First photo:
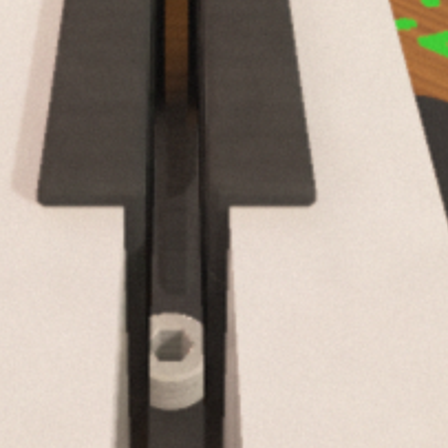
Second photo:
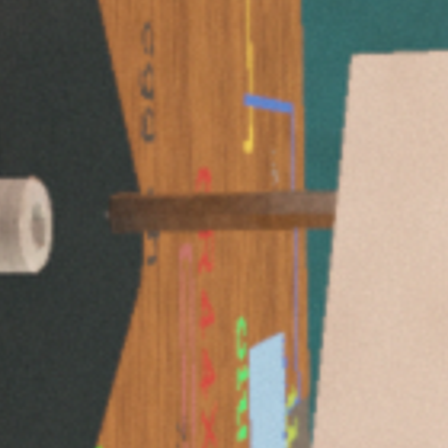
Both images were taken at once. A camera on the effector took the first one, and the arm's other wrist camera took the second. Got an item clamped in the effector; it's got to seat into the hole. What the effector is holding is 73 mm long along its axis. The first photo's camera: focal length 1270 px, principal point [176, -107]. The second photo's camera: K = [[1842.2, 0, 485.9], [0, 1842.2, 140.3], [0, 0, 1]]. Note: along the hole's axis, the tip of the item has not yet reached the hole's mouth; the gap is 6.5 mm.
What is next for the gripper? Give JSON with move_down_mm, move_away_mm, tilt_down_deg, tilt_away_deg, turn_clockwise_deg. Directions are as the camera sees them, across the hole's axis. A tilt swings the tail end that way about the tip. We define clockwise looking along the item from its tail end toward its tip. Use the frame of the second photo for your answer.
{"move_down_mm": 0.9, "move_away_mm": -2.1, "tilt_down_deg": 0, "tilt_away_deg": 0, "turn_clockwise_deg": 0}
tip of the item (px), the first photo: [176, 284]
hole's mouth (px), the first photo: [170, 344]
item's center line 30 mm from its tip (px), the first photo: [176, 56]
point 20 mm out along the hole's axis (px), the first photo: [170, 204]
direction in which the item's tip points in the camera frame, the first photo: [0.00, 0.86, 0.51]
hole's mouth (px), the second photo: [38, 224]
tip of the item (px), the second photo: [112, 213]
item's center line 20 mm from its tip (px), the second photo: [319, 209]
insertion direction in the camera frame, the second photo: [-1.00, 0.02, 0.06]
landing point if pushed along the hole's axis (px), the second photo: [45, 215]
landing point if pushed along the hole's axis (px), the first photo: [176, 327]
